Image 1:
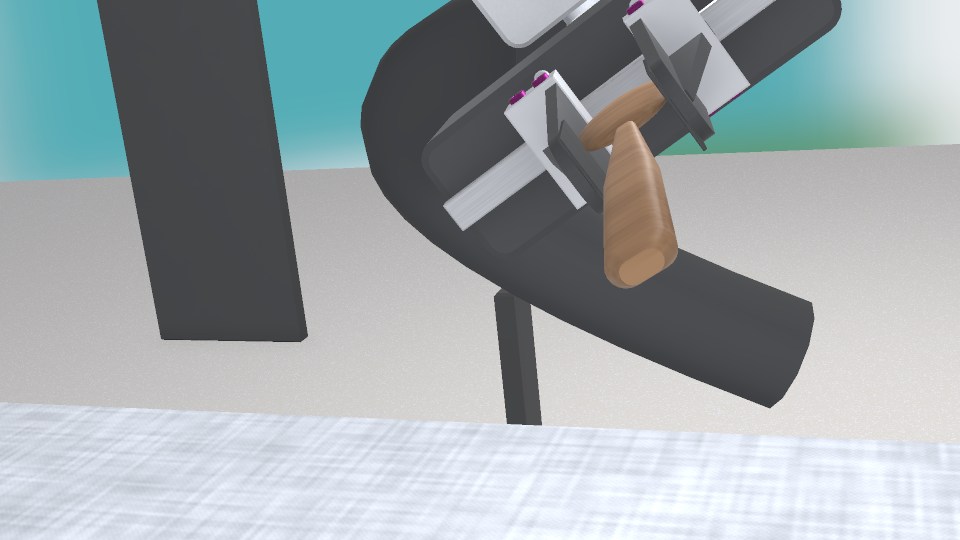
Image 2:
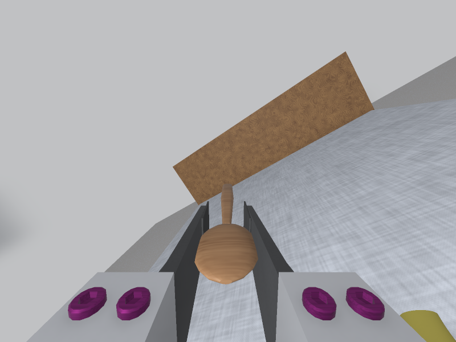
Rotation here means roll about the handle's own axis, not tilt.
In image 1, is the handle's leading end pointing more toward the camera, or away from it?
Toward

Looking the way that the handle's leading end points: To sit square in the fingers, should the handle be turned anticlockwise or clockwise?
Clockwise

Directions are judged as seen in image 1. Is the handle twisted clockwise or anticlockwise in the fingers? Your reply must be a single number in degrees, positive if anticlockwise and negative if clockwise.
-3
